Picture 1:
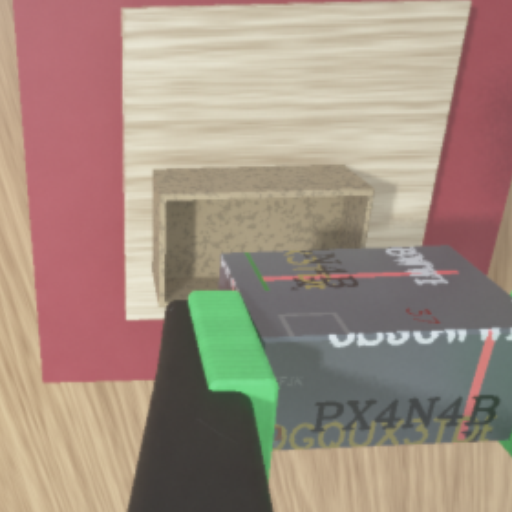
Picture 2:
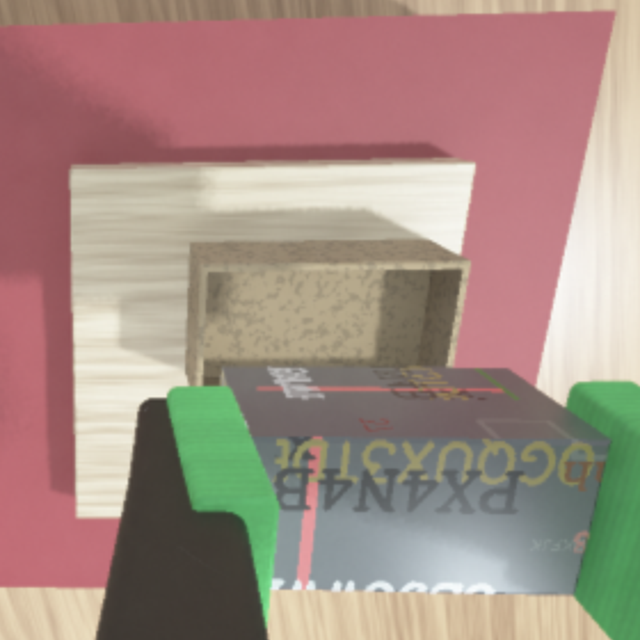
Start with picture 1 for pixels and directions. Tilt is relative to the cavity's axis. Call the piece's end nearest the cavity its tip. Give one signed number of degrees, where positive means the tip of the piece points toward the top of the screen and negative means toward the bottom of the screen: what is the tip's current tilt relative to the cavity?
2

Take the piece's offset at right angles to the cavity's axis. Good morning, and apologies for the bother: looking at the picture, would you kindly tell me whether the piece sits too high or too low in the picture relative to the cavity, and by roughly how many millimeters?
Too high, by 4 mm

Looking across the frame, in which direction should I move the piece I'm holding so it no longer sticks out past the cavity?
To the left.

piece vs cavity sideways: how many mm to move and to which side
4 mm, left

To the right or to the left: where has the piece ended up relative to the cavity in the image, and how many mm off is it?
To the right, 4 mm

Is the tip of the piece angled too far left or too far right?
Too far left

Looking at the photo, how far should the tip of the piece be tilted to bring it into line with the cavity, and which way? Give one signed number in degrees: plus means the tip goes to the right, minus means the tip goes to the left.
2°

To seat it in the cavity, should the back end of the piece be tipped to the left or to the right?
left
